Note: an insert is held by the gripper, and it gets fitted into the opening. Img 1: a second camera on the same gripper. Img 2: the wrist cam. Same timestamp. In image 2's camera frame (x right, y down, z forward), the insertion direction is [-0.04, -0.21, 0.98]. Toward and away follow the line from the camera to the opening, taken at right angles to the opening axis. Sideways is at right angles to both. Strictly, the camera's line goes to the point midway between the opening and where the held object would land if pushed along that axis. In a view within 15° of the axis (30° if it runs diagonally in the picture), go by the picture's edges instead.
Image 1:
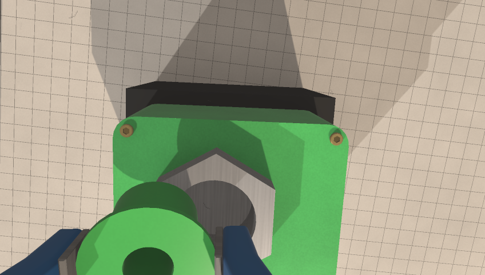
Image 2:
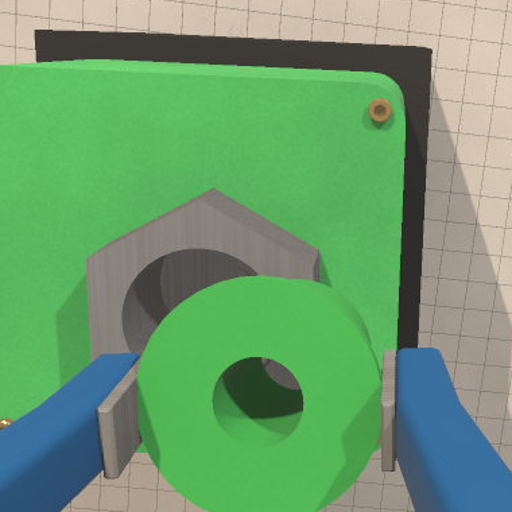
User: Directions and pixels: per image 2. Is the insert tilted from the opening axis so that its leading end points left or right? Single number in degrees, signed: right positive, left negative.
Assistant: 8.5
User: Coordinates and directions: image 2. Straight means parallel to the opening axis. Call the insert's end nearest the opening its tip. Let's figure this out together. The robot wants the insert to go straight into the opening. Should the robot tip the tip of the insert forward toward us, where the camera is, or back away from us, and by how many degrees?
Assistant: Forward toward us, 5.5 degrees.
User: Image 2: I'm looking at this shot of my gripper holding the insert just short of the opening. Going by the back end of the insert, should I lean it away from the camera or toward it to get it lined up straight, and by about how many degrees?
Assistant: Away from the camera, 5.5°
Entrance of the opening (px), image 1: (213, 221)
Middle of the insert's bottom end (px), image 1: (155, 219)
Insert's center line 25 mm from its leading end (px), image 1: (149, 264)
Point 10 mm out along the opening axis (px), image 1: (212, 232)
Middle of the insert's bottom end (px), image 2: (297, 353)
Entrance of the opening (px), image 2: (201, 323)
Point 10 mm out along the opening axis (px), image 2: (186, 344)
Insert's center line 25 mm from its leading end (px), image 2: (261, 397)
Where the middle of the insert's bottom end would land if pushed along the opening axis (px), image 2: (302, 339)
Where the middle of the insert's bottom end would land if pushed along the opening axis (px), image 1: (158, 212)
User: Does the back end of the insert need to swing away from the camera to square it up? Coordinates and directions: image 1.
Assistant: No
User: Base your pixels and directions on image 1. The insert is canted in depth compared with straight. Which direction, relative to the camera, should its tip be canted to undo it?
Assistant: Away from the camera
